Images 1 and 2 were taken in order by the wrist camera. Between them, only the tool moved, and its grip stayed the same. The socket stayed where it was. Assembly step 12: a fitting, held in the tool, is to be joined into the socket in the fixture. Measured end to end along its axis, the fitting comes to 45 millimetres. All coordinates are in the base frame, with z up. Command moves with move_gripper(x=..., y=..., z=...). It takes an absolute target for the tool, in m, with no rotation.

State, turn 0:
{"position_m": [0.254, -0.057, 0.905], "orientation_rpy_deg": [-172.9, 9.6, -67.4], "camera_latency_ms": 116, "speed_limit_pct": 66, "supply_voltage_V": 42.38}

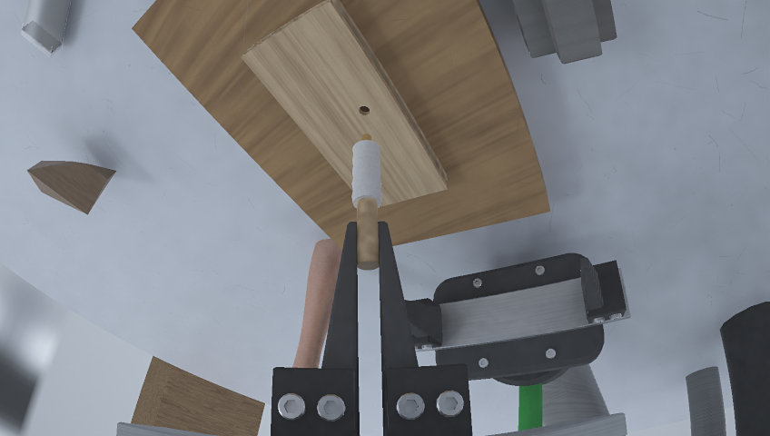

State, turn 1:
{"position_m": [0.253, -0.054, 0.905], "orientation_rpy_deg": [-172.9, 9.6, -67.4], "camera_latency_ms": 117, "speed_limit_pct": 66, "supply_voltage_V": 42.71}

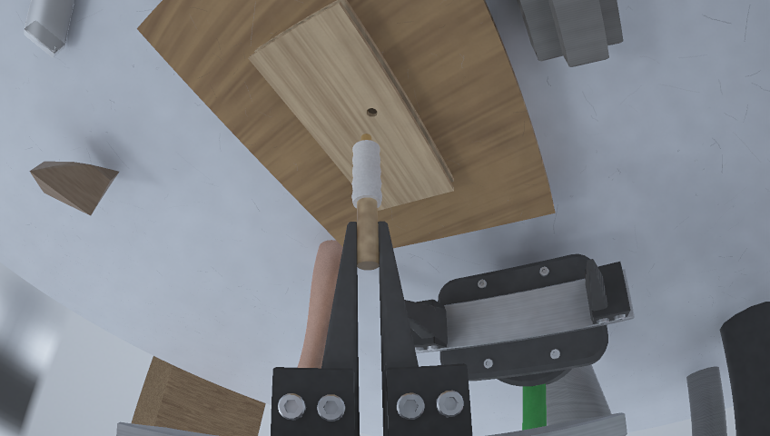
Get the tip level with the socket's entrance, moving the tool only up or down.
move_gripper(x=0.253, y=-0.054, z=0.893)
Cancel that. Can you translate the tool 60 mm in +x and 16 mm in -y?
move_gripper(x=0.313, y=-0.070, z=0.905)
